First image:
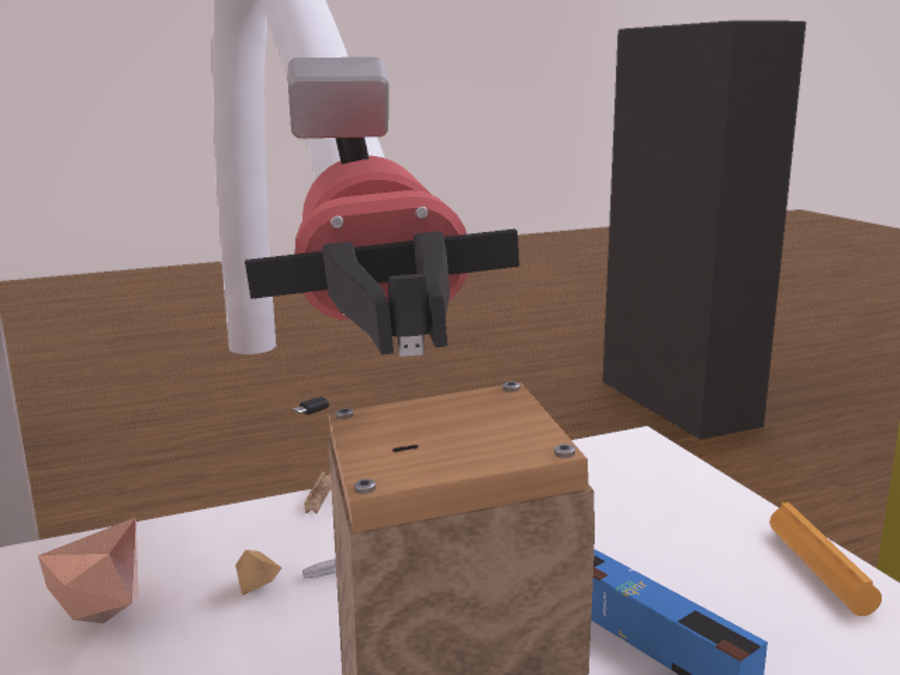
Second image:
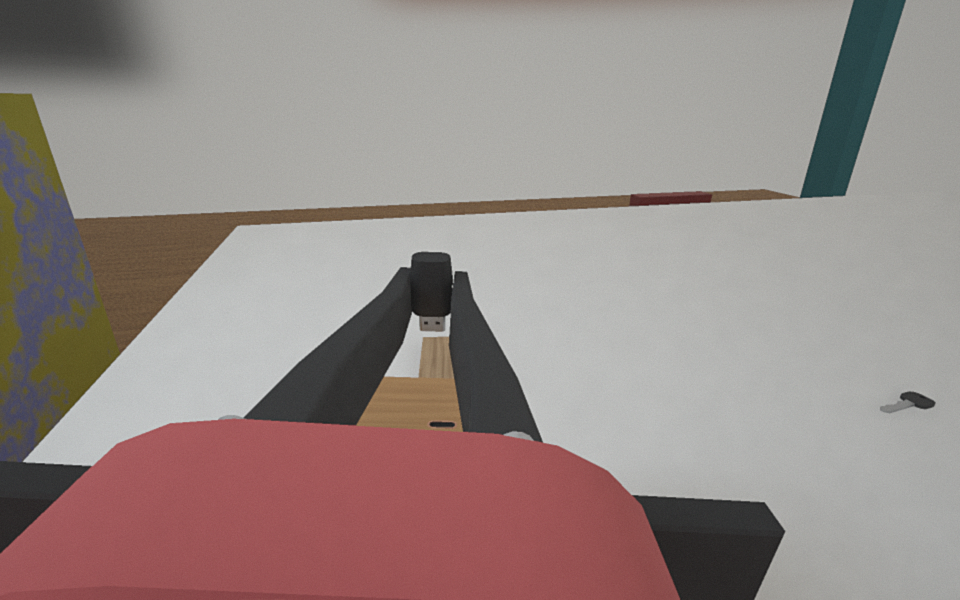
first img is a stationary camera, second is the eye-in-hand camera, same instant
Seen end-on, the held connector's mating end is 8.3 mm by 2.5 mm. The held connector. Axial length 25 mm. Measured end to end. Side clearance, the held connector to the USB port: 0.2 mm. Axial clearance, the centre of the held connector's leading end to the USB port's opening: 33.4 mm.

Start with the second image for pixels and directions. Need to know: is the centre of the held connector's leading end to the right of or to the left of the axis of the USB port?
left
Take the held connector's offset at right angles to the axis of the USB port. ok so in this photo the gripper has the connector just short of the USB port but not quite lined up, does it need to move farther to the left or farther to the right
farther to the right
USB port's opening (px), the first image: (405, 448)
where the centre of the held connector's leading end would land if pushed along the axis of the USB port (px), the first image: (421, 451)
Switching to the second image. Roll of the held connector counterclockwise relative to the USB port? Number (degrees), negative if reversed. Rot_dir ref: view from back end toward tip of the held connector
-3
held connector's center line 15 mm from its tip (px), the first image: (408, 308)
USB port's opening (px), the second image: (442, 424)
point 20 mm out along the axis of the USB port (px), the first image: (399, 392)
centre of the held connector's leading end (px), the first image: (411, 355)
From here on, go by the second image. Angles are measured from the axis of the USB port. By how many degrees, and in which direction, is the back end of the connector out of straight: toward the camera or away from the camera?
5°, toward the camera
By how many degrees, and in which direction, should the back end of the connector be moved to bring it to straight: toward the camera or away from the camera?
5°, away from the camera
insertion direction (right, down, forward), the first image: [0.08, 0.94, 0.32]
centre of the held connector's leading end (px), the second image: (432, 329)
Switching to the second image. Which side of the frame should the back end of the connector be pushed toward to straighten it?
Right
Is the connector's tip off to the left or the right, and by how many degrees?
The right, 3°
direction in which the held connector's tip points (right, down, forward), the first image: [0.05, 0.97, 0.22]
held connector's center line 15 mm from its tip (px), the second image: (431, 287)
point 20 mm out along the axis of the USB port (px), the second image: (445, 373)
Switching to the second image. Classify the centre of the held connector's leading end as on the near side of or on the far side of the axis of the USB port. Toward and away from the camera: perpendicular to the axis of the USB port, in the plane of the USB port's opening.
far side
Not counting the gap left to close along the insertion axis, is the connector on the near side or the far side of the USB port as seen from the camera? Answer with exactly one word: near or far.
far
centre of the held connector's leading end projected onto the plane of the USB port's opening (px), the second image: (428, 416)
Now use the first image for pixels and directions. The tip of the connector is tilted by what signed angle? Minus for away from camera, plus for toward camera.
+5°
